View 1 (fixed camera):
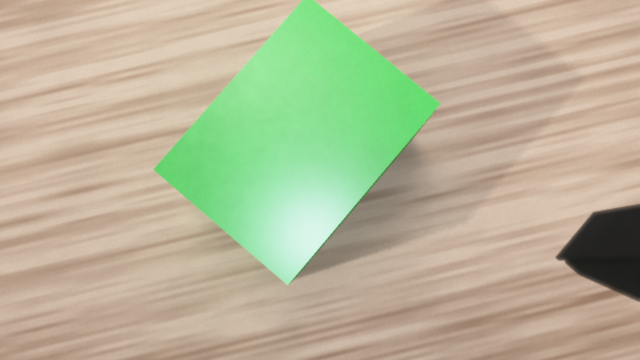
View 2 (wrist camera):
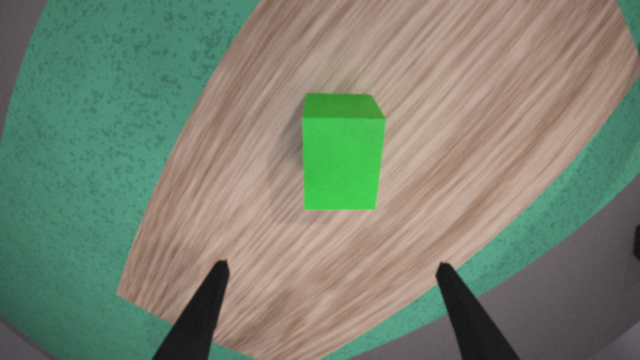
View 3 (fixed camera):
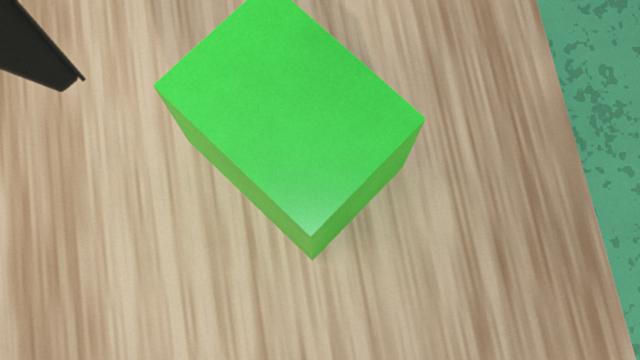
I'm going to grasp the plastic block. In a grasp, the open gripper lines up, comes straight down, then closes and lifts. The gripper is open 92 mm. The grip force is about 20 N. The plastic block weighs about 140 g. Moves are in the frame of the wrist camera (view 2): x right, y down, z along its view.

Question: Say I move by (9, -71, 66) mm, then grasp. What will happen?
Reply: It's held firmly, and lifts cleanly.
